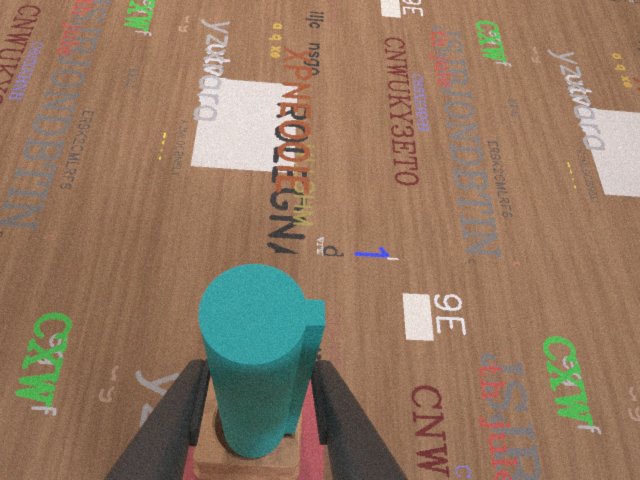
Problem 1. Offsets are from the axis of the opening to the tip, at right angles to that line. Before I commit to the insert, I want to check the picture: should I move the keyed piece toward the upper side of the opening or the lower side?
Move it toward the upper side in the picture.
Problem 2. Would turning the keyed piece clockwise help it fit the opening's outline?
Yes.
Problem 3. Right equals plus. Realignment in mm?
-2 mm
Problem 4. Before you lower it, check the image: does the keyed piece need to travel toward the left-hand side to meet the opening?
Yes
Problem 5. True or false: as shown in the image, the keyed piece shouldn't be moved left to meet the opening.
False
